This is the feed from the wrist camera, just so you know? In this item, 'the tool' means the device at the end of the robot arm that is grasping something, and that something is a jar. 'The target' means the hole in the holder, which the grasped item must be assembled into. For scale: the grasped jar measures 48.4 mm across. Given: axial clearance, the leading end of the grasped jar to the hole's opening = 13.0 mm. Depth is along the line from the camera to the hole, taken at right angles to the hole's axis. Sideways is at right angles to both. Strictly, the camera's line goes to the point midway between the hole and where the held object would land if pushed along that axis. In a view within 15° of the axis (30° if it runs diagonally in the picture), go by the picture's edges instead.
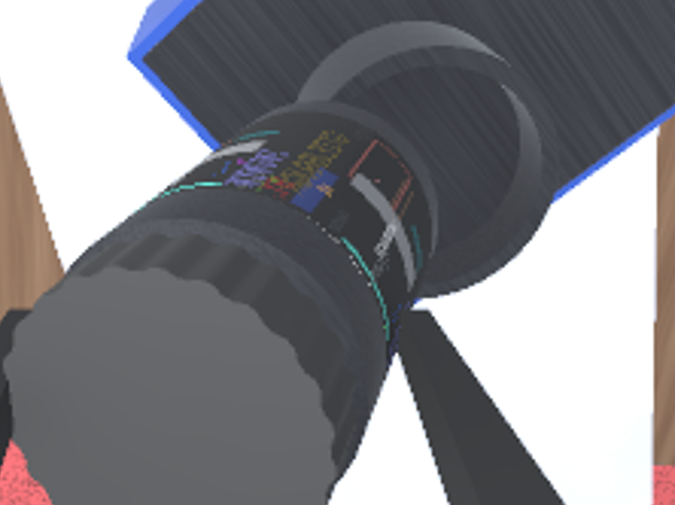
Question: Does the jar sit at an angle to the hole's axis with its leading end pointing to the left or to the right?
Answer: right

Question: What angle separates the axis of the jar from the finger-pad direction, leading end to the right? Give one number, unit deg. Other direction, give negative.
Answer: 19

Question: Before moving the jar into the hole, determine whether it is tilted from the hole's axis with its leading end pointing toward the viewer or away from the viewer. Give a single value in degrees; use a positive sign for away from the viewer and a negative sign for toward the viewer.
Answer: 11

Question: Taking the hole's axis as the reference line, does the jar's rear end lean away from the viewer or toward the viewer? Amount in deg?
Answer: toward, 11°

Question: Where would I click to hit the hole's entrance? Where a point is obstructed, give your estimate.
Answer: (426, 182)

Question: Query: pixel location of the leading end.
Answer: (322, 215)

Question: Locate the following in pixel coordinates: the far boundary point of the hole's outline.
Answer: (464, 274)

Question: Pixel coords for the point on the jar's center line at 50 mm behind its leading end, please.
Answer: (251, 310)

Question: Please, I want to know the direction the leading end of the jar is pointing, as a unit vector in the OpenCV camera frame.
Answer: [0.33, -0.44, 0.84]

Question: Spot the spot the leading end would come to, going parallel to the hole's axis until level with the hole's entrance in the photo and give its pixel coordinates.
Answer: (316, 194)
